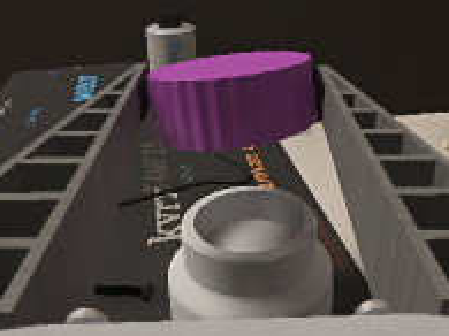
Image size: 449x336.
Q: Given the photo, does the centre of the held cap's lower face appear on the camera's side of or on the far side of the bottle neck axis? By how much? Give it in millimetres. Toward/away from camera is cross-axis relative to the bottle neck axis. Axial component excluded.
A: far side, 2.7 mm

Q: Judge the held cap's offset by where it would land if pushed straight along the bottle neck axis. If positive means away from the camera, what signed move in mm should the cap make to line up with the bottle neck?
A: -2.7 mm

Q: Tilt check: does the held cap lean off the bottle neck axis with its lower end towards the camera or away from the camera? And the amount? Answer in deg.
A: towards, 8°

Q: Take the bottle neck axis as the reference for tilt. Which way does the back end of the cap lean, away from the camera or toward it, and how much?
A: Away from the camera, 8 degrees.

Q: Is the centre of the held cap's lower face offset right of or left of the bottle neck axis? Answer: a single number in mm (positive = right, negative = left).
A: -3.0

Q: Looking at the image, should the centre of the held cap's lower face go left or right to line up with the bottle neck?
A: right

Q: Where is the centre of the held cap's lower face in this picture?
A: [236, 125]

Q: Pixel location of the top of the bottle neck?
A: [249, 218]

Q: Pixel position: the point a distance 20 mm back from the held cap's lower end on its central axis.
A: [229, 66]

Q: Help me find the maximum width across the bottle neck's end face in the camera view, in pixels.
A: 130 px

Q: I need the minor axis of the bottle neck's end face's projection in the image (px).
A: 72 px

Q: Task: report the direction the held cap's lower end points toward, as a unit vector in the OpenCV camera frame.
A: [0.10, 0.97, 0.23]

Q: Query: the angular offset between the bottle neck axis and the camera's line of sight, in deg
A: 57°

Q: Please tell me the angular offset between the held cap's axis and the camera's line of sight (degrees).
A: 75°

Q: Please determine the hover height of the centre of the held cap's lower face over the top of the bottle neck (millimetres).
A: 34.4 mm

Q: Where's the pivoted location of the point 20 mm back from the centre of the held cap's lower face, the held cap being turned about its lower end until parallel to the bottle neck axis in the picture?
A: [234, 68]

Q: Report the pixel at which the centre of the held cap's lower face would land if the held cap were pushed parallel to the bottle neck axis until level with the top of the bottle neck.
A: [240, 214]

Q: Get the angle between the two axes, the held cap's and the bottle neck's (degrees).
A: 9°
